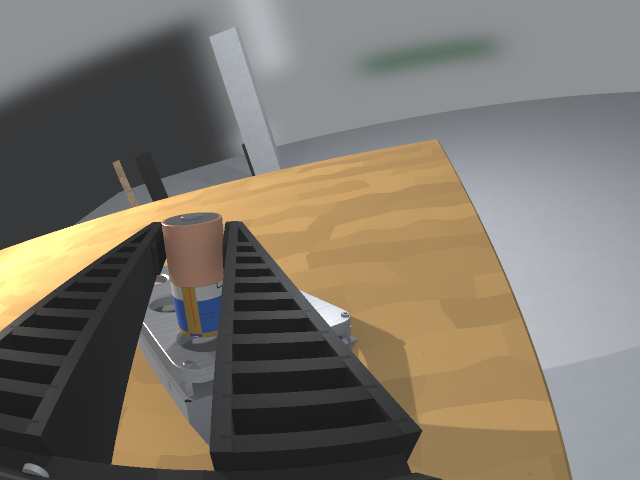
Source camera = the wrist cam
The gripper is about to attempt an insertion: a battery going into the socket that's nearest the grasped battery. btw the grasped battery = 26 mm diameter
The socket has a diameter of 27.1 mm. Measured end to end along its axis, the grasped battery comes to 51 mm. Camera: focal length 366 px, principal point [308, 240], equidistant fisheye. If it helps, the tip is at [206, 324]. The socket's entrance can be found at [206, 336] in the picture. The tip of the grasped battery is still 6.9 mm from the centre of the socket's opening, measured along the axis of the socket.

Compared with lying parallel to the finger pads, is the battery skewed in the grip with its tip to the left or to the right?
right
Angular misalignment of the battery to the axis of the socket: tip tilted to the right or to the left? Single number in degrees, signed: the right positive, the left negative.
4
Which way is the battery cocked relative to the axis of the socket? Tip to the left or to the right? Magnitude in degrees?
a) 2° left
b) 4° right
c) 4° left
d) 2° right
b
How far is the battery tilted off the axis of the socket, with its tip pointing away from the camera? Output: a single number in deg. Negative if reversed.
2
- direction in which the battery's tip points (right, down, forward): [0.03, 0.96, 0.27]
